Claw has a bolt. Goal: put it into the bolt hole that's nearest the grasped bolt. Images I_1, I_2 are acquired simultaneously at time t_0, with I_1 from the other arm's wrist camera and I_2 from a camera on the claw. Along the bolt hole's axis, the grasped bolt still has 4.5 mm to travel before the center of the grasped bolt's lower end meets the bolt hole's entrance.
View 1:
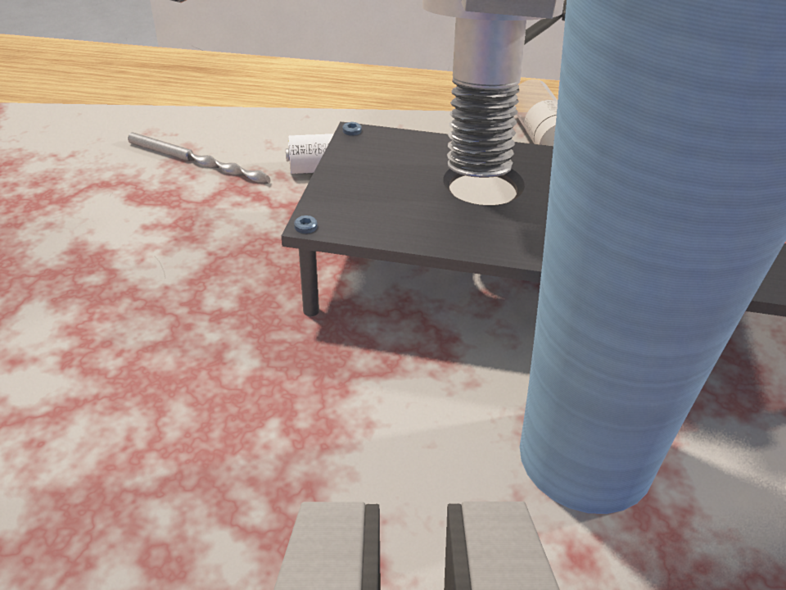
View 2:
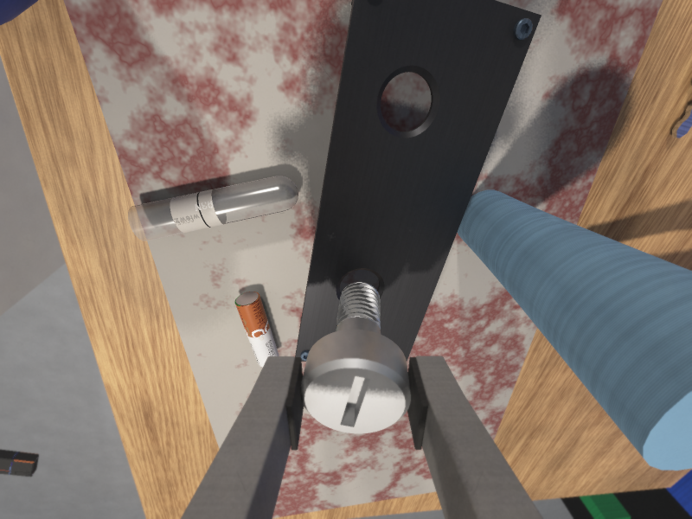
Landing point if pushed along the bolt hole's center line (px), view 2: (358, 292)
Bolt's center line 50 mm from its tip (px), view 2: (355, 377)
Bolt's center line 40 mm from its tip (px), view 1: (490, 29)
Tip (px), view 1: (479, 167)
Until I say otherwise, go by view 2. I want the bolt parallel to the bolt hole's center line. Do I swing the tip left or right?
Left
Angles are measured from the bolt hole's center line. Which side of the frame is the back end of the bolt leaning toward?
Left
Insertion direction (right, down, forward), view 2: [-0.14, -0.50, 0.85]
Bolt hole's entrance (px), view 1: (483, 181)
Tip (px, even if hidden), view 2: (360, 297)
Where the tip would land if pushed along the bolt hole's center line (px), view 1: (477, 180)
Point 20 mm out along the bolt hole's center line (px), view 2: (368, 313)
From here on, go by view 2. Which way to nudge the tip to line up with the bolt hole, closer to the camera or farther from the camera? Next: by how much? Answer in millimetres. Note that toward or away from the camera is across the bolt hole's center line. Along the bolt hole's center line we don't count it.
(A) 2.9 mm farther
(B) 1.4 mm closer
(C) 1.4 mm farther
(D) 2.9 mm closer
B
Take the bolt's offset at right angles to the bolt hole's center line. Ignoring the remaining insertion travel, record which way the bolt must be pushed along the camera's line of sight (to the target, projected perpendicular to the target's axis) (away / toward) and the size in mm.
Toward, 1.4 mm
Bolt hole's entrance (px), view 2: (360, 289)
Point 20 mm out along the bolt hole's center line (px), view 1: (490, 122)
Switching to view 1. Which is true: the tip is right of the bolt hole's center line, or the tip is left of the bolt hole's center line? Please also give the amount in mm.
Left, 1.9 mm
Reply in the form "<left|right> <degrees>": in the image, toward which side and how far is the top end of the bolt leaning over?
left 2
